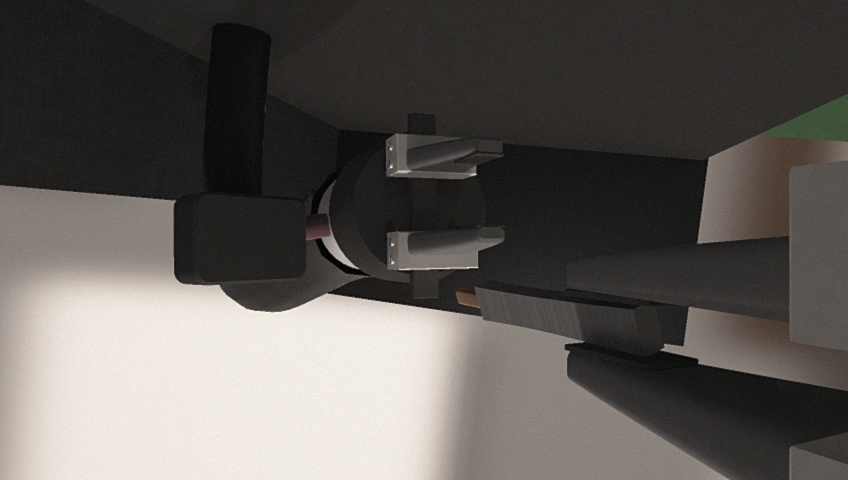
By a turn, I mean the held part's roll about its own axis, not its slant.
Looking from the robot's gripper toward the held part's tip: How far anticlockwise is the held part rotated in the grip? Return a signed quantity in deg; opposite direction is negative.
18
